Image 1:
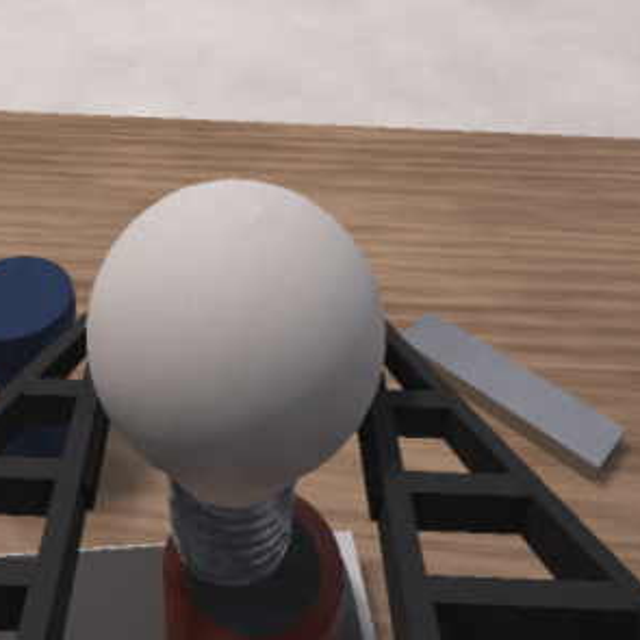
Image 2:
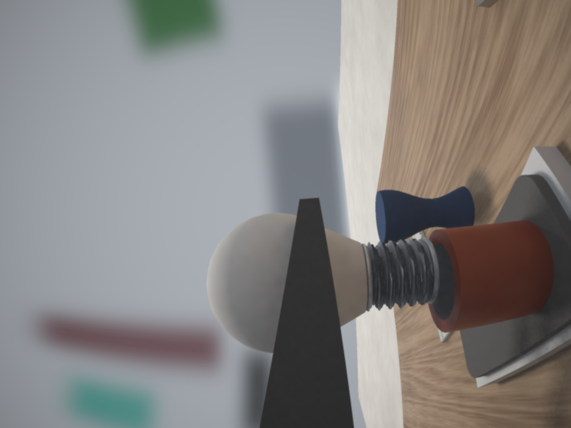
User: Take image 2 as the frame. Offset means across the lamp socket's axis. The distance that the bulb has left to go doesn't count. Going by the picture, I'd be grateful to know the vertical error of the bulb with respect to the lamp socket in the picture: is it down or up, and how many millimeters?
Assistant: Up, 2.9 mm

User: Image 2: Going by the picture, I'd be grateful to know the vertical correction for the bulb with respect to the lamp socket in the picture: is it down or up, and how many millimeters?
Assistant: Down, 2.9 mm

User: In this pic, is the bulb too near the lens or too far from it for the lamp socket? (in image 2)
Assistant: Too far

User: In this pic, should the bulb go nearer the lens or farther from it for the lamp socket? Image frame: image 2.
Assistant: Nearer

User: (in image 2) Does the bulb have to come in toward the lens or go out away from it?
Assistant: in
